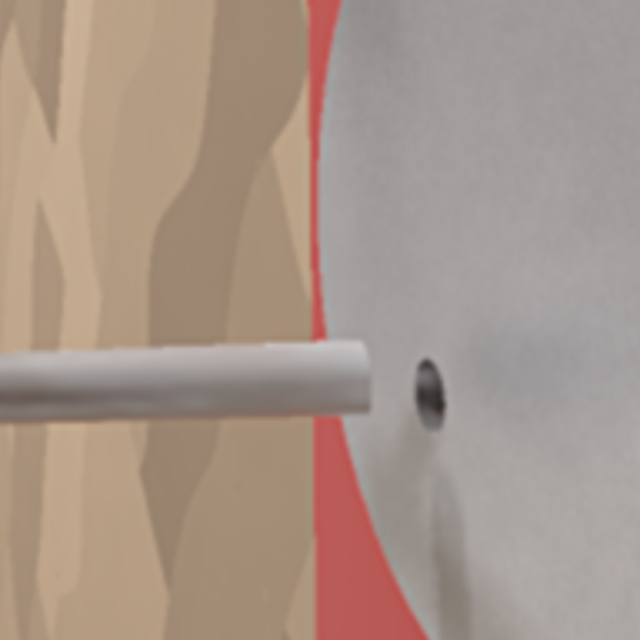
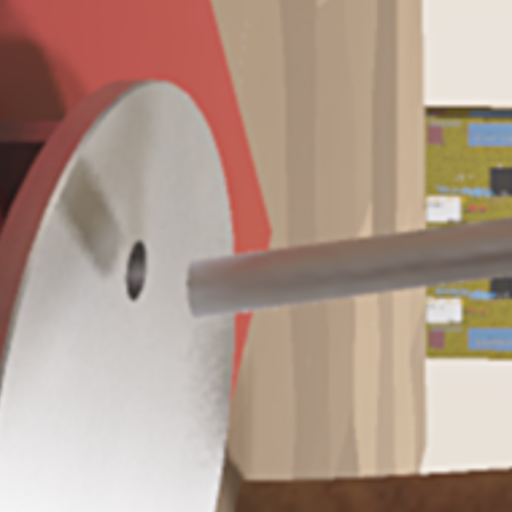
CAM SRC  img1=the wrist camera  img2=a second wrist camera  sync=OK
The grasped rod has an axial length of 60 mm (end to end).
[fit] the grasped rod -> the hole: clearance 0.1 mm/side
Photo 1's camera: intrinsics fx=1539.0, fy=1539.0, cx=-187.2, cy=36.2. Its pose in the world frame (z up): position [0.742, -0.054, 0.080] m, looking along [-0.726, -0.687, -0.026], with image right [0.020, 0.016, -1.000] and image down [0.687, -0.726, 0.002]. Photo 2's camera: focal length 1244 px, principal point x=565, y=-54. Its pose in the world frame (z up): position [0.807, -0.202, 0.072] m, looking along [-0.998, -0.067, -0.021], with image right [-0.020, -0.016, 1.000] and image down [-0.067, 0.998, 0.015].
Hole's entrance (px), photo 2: x=136, y=270
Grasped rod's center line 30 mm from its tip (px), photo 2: x=453, y=254
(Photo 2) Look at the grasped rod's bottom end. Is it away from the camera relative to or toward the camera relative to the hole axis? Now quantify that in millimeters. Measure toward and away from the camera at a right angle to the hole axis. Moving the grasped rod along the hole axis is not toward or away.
Away, 1.0 mm
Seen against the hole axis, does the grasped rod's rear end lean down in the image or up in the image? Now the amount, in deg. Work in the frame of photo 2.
Up, 9 degrees
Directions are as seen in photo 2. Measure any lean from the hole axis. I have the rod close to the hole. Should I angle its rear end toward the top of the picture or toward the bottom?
Bottom
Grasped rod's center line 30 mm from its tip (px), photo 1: x=31, y=387
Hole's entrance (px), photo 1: x=429, y=396
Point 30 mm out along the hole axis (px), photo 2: x=397, y=275
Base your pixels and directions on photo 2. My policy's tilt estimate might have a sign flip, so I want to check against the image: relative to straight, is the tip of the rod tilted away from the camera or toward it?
The tip is tilted toward the camera.
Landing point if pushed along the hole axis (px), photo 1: x=434, y=377
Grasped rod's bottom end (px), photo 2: x=194, y=289
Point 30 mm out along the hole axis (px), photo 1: x=104, y=398
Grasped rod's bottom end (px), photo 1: x=363, y=378
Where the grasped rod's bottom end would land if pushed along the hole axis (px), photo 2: x=138, y=288
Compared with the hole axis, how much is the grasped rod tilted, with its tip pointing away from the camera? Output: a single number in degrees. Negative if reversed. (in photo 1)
-9
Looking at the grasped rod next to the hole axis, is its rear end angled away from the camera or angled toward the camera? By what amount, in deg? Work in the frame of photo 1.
Away, 9 degrees
